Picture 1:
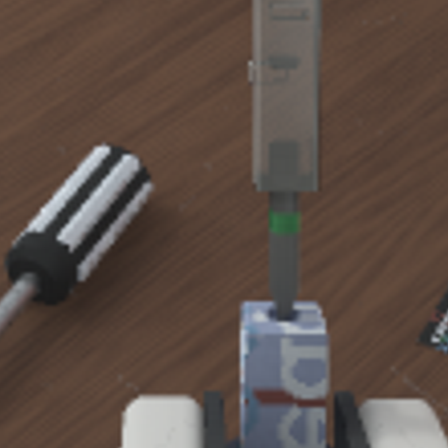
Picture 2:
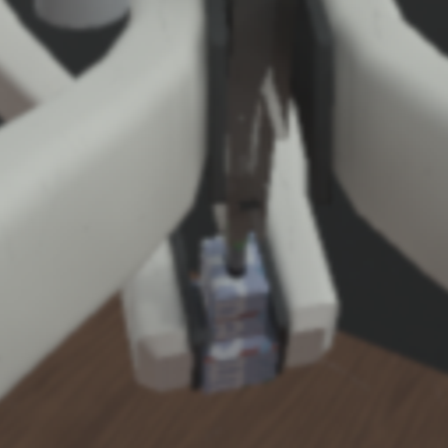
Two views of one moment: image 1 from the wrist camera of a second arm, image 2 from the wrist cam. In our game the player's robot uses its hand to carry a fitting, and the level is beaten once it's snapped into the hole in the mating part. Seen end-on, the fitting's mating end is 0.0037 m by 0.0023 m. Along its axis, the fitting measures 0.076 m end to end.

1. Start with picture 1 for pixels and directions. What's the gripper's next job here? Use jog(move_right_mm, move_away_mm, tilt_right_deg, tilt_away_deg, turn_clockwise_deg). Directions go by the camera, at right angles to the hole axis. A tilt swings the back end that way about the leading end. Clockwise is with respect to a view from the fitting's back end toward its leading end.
jog(0.0, 0.1, 0, 0, 0)
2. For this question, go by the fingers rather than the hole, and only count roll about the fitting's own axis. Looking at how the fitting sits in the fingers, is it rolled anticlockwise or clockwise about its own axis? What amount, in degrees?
Can't tell exactly from this view: somewhere between 7° clockwise and 22° anticlockwise. A closer look or another angle would help.
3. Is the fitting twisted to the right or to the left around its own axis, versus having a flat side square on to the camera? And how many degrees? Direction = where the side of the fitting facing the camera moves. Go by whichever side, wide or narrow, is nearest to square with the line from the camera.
Can't tell exactly from this view: probably between 26° left and 15° right. I'd look again from closer, or from another side.
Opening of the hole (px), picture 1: [283, 314]
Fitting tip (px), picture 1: [283, 312]
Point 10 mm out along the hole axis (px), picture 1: [285, 192]
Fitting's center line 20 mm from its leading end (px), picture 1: [285, 64]
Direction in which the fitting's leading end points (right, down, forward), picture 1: [0.01, 0.98, 0.18]
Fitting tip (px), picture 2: [234, 263]
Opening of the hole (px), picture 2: [234, 264]
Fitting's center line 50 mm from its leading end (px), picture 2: [255, 8]
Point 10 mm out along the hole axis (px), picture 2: [237, 222]
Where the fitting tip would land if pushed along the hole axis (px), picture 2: [234, 263]
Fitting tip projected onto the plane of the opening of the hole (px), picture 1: [283, 314]
